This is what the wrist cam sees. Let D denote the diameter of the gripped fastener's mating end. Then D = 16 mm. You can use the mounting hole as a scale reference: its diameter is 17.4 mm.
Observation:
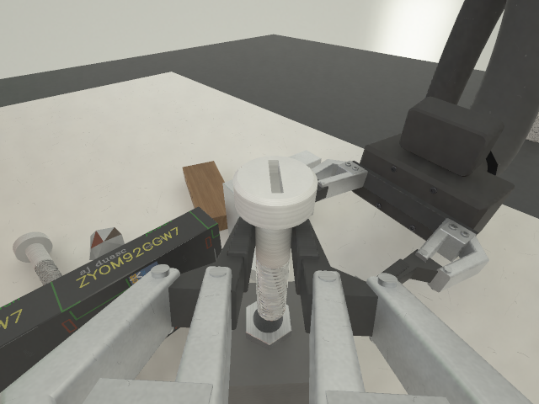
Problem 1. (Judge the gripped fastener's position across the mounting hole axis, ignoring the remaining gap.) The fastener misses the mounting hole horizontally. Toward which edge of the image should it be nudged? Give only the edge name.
left
